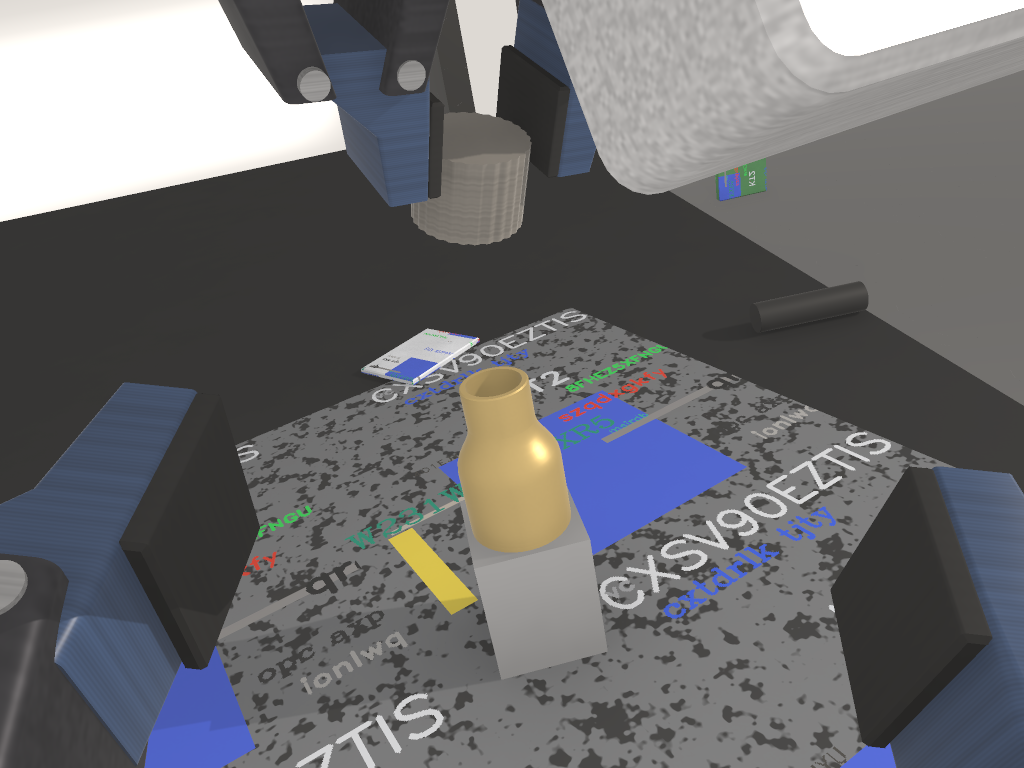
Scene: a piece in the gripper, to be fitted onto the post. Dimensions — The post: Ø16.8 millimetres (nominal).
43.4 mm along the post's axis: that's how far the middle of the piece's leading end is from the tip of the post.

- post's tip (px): (493, 382)
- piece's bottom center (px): (467, 215)
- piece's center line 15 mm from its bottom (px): (471, 144)
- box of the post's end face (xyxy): [458, 366, 528, 400]
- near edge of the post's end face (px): (496, 398)
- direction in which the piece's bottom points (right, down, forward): [-0.09, 0.75, 0.66]
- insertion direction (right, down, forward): [0.17, 0.87, 0.46]
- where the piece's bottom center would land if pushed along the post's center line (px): (504, 401)
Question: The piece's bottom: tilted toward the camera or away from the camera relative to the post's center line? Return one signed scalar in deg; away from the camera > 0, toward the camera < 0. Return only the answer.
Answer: 16
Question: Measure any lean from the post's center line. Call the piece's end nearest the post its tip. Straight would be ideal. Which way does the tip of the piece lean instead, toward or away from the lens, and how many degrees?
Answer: Away from the lens, 16°
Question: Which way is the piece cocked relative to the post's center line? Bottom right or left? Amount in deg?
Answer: left, 13 degrees
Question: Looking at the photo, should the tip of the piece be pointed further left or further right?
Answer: It should be pointed further right.
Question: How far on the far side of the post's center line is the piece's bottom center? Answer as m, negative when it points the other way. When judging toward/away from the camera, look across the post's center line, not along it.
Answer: -0.011
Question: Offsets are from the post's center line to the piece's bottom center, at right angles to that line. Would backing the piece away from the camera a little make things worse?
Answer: No
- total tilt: 20 degrees
